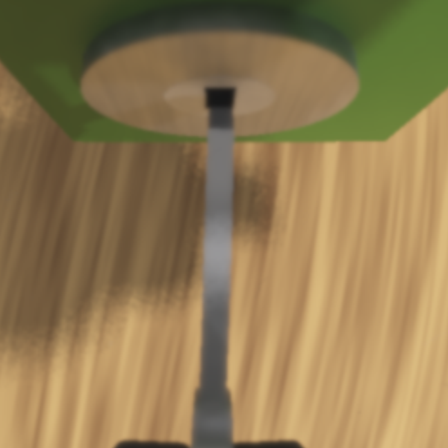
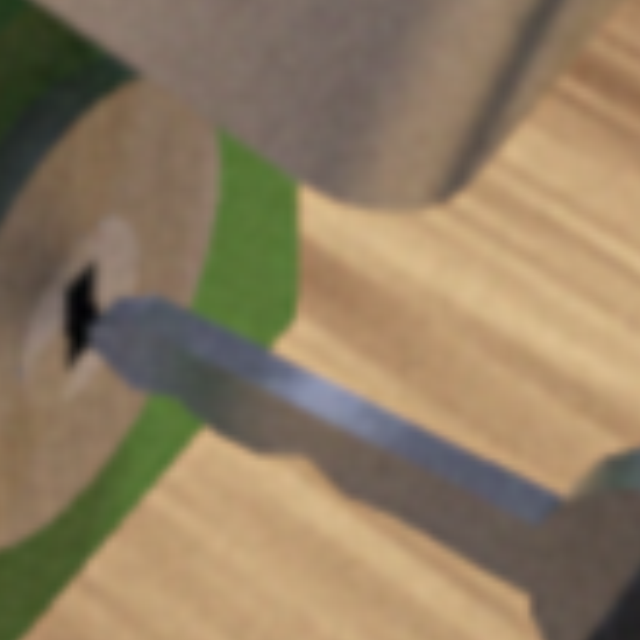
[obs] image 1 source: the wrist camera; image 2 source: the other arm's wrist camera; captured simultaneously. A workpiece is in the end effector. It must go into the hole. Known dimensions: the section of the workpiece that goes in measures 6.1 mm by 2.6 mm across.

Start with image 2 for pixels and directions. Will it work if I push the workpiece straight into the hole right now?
Yes. It's lined up and straight, so push it straight in.
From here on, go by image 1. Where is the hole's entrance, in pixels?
(219, 98)
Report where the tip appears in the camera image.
(221, 110)
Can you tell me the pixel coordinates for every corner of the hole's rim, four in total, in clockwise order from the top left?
(204, 86), (236, 86), (233, 108), (204, 108)
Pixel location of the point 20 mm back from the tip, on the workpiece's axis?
(215, 301)
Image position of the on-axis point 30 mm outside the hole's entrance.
(221, 383)
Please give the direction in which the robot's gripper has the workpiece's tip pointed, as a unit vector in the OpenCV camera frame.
[0.03, -0.95, 0.30]
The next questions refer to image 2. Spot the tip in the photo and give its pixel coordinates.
(102, 322)
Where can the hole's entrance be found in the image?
(80, 315)
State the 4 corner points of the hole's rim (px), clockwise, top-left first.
(94, 256), (98, 337), (66, 372), (62, 291)
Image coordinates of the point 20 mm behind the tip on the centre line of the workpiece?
(397, 471)
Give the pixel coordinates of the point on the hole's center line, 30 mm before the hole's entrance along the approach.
(538, 531)
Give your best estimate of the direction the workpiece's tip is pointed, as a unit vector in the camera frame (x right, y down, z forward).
[-0.78, -0.39, 0.48]
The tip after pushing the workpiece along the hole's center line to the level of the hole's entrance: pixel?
(81, 312)
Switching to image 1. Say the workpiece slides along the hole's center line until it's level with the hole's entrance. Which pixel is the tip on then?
(220, 97)
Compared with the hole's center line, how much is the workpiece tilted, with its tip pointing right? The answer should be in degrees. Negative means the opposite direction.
1.8
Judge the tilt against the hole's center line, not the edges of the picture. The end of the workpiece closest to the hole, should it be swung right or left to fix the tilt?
It should be swung left.
